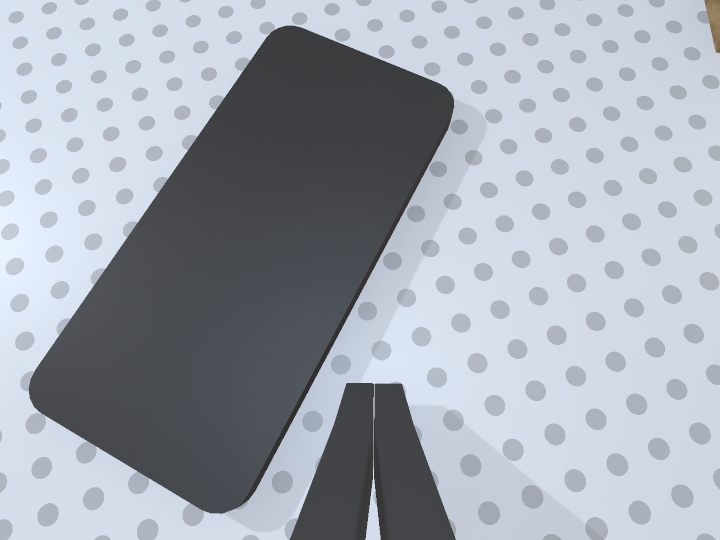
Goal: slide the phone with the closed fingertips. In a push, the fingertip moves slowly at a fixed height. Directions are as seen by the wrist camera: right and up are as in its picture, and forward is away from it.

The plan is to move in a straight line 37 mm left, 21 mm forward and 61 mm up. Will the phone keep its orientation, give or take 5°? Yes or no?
Yes

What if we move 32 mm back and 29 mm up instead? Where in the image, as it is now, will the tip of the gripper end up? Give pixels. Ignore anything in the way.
(377, 325)

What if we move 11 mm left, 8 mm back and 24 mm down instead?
(336, 496)

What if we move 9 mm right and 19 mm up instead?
(404, 346)
